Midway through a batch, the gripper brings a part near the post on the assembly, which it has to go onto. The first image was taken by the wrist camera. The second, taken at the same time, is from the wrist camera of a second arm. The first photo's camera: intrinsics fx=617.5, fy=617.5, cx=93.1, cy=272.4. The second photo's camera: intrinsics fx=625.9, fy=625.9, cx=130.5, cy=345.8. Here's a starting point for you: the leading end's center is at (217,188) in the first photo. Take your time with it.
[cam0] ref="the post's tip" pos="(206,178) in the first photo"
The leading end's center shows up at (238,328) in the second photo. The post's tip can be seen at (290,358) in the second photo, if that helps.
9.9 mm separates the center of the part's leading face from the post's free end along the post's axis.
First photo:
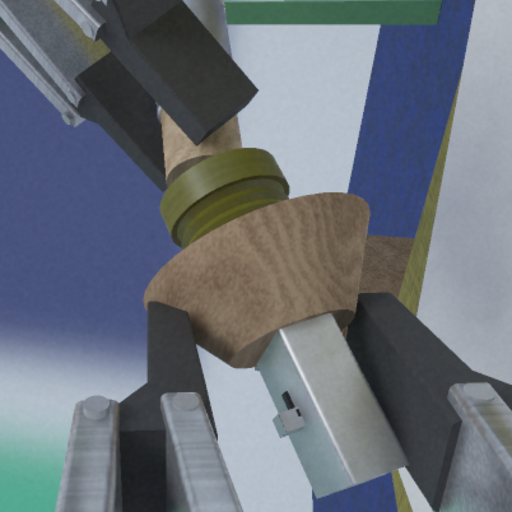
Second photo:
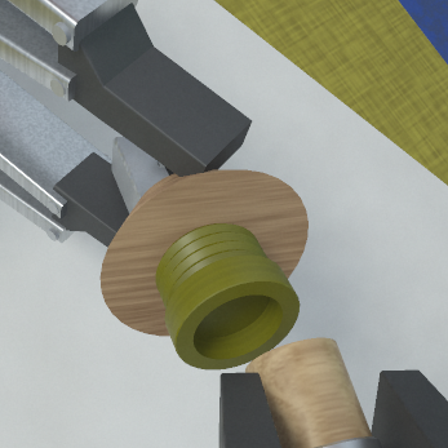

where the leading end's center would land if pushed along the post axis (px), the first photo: (213,156)
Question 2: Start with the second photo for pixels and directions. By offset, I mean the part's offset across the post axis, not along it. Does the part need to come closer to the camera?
No.
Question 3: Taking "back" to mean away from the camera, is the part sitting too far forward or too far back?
too far forward
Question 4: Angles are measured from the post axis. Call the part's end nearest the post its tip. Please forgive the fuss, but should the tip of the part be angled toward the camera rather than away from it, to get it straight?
No
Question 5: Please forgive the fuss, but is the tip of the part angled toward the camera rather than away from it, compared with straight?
Yes
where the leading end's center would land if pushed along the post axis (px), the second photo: (250,366)
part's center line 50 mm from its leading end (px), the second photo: (176,203)
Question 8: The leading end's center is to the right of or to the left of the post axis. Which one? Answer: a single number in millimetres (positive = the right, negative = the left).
-9.4
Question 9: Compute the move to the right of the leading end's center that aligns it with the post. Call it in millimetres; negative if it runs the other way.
9.4
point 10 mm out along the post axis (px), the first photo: (209,208)
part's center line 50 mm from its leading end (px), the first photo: (302,364)
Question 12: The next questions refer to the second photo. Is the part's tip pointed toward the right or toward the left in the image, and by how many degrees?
Toward the right, 7°
